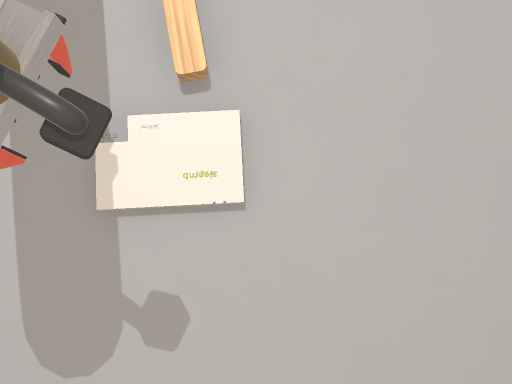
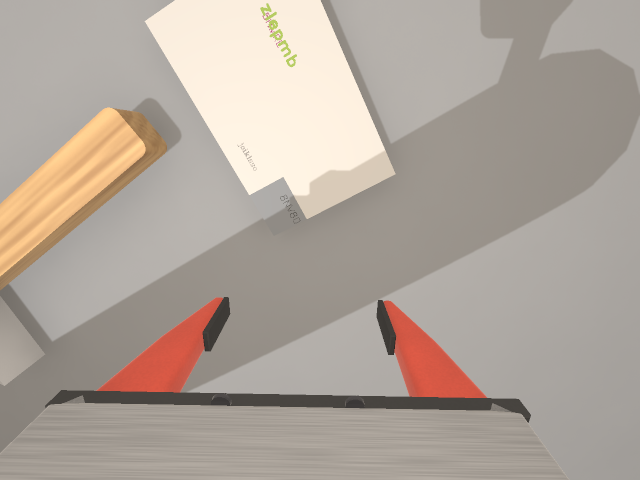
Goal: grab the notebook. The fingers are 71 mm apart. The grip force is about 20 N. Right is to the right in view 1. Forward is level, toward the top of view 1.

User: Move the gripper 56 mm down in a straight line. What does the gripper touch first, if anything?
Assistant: Nothing
